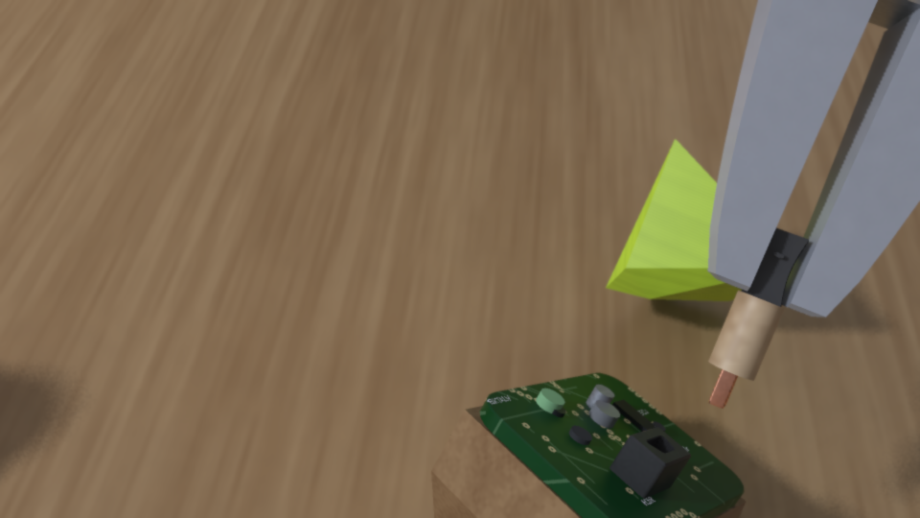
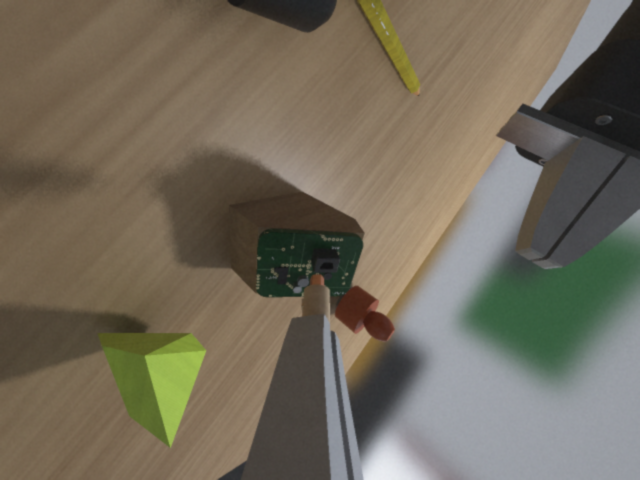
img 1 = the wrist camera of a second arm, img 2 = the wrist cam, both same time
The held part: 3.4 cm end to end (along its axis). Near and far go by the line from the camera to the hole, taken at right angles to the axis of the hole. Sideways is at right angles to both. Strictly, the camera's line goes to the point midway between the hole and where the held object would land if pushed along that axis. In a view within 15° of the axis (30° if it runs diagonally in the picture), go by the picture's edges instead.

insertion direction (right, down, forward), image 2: [-0.19, -0.54, 0.82]

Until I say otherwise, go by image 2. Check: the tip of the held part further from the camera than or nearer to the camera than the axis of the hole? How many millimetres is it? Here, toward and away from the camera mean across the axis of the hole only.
nearer, 5.1 mm

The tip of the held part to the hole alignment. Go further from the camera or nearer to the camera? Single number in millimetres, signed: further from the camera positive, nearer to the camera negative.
5.1
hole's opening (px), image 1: (661, 444)

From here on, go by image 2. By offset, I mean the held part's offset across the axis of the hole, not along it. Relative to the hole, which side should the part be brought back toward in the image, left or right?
Right

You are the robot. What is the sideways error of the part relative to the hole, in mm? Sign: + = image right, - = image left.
-5.5 mm
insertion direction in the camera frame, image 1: [-0.43, 0.84, 0.33]
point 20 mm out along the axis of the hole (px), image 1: (718, 356)
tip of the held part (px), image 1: (716, 404)

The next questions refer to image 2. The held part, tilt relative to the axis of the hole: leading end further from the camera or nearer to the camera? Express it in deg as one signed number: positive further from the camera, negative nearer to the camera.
-8.2
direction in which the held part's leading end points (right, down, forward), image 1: [-0.37, 0.93, 0.08]
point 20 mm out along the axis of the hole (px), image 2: (338, 298)
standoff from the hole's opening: 10.1 mm
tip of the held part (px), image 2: (317, 276)

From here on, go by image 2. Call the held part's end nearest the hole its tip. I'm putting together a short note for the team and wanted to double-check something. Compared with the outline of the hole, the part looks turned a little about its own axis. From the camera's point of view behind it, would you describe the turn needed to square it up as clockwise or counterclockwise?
Clockwise

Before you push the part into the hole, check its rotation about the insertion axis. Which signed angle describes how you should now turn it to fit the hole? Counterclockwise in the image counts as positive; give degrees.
-14.3°
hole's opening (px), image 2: (327, 266)
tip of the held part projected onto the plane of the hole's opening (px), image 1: (688, 447)

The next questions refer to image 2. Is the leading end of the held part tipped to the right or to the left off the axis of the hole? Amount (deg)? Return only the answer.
right, 13.6 deg
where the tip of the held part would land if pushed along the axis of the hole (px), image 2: (313, 261)
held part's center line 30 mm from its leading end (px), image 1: (780, 254)
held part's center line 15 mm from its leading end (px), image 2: (316, 310)

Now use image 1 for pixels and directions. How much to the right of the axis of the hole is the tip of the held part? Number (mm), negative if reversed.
4.2
